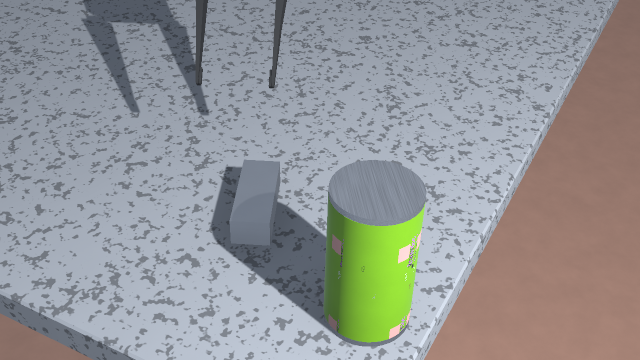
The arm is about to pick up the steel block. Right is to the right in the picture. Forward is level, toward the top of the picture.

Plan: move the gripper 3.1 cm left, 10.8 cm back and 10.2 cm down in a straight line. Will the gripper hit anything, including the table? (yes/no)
yes
